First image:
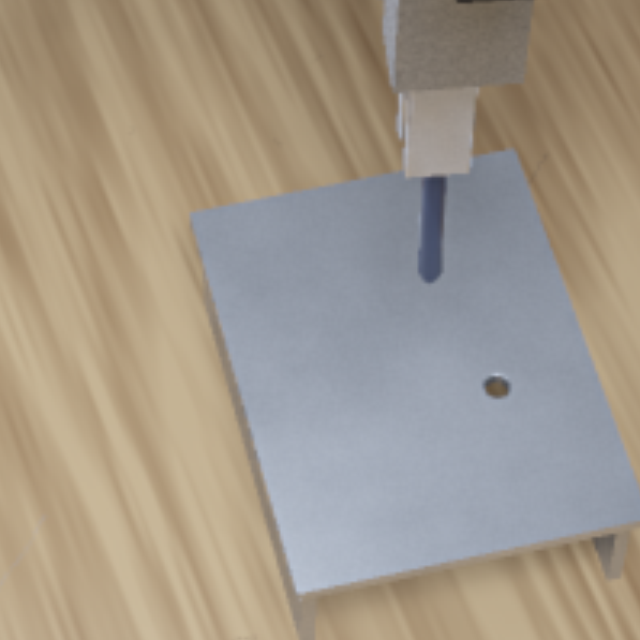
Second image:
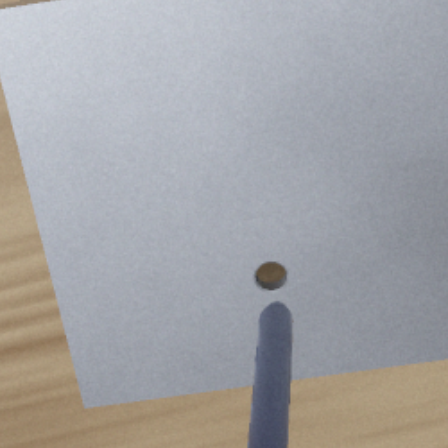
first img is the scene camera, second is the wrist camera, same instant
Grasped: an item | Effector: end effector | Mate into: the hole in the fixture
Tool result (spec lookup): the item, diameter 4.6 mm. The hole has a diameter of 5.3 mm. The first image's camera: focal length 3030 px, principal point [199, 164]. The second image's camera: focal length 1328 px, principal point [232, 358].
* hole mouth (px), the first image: [497, 386]
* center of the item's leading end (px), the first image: [429, 277]
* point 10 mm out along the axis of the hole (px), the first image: [500, 359]
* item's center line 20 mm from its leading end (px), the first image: [432, 222]
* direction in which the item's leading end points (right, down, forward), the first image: [0.04, 0.54, 0.84]
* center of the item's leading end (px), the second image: [277, 310]
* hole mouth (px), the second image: [271, 277]
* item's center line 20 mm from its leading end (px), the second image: [271, 383]
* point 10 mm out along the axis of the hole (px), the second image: [272, 304]
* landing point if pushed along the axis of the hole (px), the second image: [270, 189]
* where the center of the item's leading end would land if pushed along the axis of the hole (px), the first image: [419, 393]
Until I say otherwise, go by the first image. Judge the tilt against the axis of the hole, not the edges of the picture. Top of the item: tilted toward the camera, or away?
Toward
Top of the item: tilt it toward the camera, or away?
Away
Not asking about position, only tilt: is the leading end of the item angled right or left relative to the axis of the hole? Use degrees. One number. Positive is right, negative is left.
1
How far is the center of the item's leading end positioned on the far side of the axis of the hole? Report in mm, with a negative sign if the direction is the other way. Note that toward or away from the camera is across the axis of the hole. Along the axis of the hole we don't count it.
-3.7
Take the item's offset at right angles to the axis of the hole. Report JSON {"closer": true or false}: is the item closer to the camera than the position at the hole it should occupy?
{"closer": true}
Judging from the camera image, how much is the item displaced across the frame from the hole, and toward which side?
15.5 mm toward the left
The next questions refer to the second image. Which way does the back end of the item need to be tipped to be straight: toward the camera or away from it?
The back end needs to be tipped away from the camera.
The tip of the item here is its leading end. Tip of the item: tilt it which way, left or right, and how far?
3° to the left
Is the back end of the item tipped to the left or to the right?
left
